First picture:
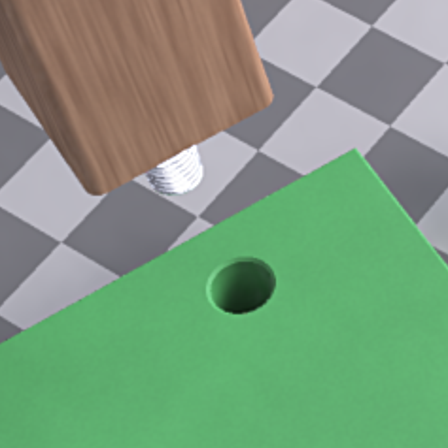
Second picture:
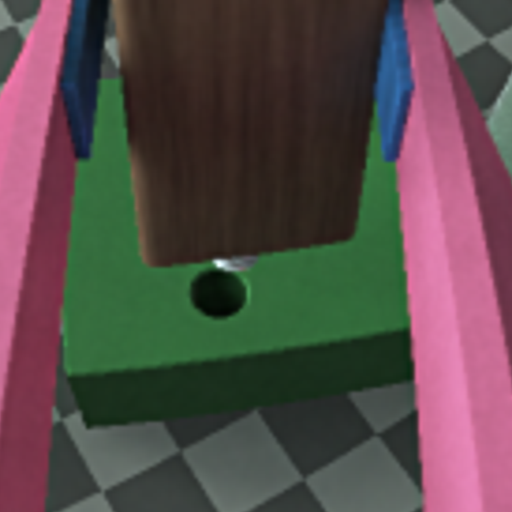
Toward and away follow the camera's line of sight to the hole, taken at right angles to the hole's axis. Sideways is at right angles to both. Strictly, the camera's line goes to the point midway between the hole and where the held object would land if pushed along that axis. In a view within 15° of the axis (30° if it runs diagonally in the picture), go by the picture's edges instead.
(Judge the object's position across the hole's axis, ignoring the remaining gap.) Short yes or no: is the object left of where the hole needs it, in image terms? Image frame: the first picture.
Yes
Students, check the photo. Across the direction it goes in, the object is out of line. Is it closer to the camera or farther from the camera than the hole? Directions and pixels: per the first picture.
Farther
